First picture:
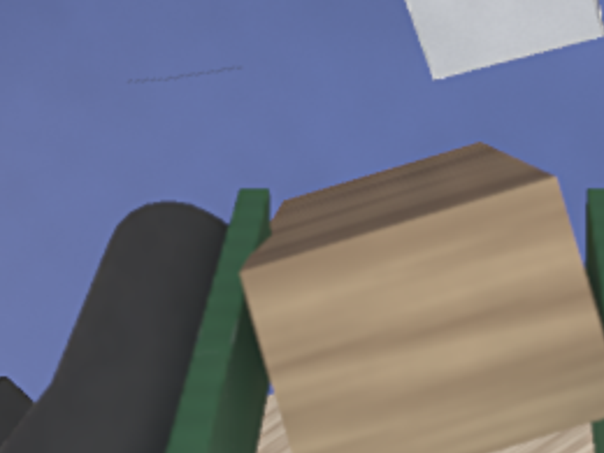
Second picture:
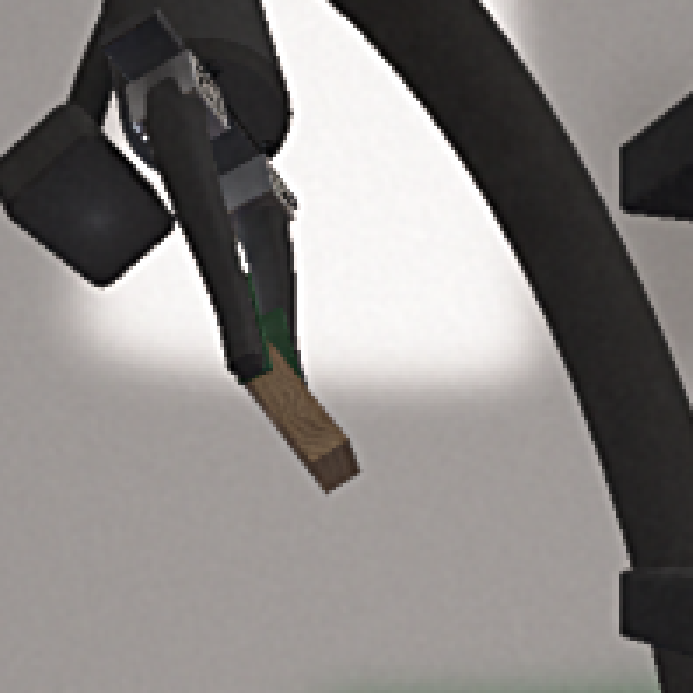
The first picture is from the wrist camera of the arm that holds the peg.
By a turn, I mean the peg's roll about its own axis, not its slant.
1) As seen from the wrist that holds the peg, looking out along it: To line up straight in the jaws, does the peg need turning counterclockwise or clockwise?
Clockwise

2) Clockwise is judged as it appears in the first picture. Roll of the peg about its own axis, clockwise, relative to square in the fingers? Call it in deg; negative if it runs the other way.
-16.5

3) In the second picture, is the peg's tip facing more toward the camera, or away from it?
Toward

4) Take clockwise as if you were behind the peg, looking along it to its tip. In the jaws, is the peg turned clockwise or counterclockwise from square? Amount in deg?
16.5° counterclockwise
